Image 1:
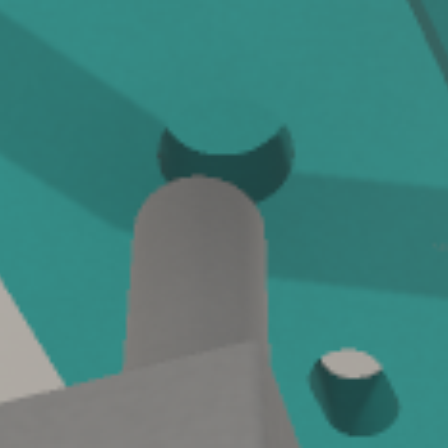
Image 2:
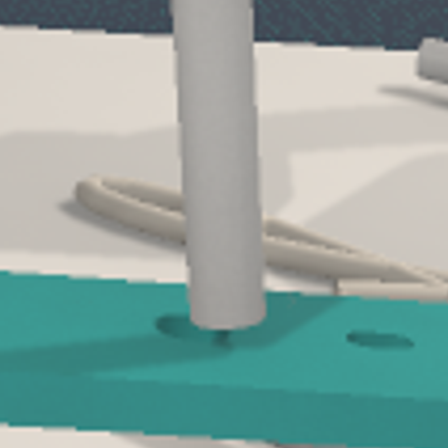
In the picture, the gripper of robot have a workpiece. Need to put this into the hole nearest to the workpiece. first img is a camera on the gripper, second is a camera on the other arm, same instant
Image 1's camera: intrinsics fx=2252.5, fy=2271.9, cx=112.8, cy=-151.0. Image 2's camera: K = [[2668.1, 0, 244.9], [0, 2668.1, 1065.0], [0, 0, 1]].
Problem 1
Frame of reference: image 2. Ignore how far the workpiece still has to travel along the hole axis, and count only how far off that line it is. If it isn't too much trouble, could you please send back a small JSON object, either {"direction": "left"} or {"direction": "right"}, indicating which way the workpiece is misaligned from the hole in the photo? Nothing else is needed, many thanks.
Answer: {"direction": "right"}
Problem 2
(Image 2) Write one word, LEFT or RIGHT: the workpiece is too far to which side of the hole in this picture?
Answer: RIGHT
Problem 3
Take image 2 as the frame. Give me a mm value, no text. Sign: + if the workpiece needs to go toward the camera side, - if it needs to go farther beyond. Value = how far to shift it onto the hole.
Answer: -3.0
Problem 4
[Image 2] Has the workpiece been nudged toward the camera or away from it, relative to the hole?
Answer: Toward it
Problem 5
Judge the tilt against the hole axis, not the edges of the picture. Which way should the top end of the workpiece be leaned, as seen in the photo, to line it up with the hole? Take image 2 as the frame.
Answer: Right
